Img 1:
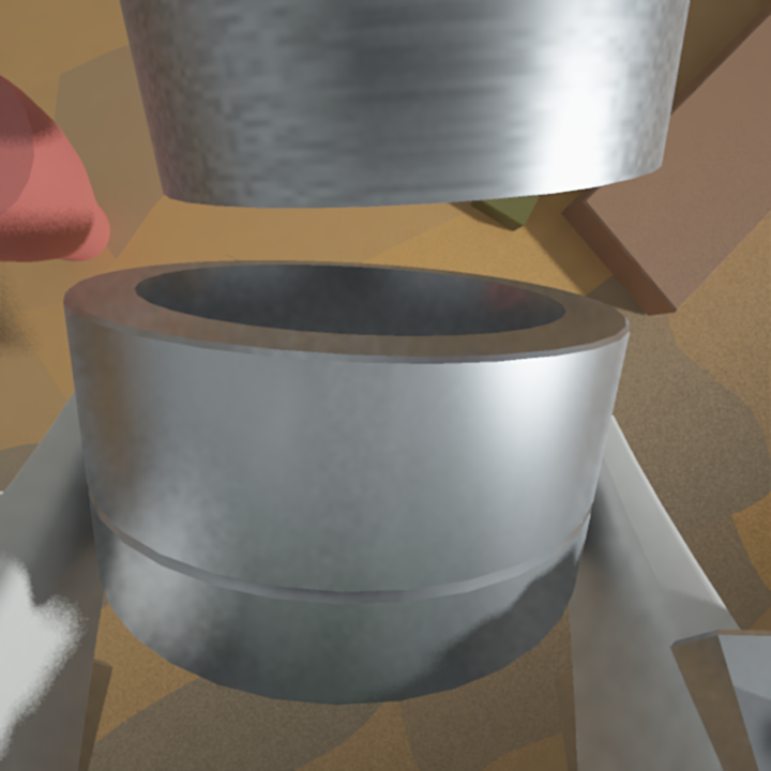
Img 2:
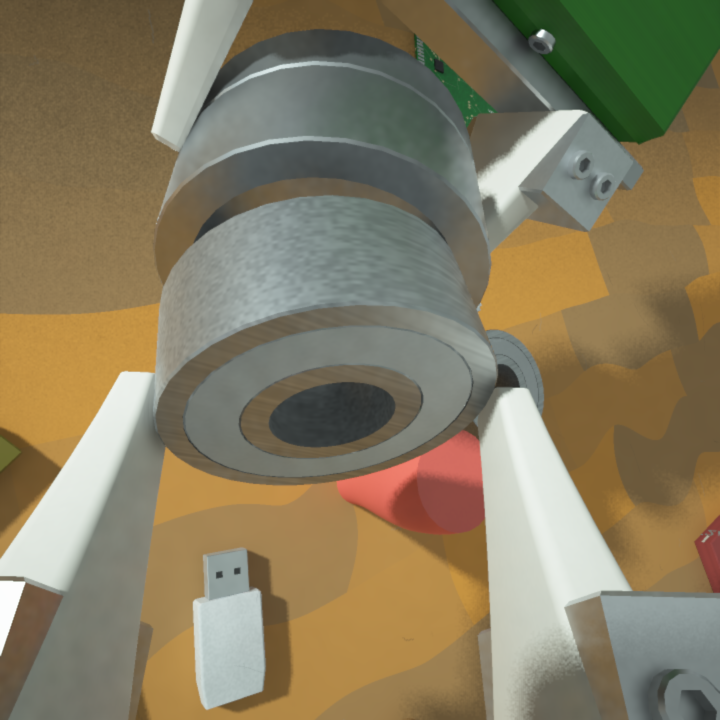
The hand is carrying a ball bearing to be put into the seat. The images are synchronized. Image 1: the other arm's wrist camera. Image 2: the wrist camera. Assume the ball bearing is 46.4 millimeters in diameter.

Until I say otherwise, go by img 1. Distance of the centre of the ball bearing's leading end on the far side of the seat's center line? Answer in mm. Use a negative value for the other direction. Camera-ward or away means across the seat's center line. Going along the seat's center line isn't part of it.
-5.0
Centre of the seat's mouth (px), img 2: (323, 287)
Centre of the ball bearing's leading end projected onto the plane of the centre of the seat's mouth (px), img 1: (395, 297)
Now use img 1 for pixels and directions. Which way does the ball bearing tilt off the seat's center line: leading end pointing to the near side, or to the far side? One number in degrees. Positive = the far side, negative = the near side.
8.4
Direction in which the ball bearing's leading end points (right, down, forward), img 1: [0.06, 0.89, 0.46]
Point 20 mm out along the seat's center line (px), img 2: (318, 381)
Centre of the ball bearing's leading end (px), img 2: (316, 321)
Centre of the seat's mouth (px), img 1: (354, 288)
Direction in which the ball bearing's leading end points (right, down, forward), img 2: [-0.17, -0.81, 0.56]
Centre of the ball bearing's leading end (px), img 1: (404, 169)
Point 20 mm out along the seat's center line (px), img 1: (363, 97)
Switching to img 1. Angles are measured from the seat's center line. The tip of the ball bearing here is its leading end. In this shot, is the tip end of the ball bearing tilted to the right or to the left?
It's tilted to the right.
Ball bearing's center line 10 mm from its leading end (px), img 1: (400, 52)
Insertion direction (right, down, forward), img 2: [0.01, -0.84, 0.54]
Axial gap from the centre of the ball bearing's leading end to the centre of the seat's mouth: 12.9 mm
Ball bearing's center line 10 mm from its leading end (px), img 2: (325, 372)
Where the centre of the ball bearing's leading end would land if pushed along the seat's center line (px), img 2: (320, 261)
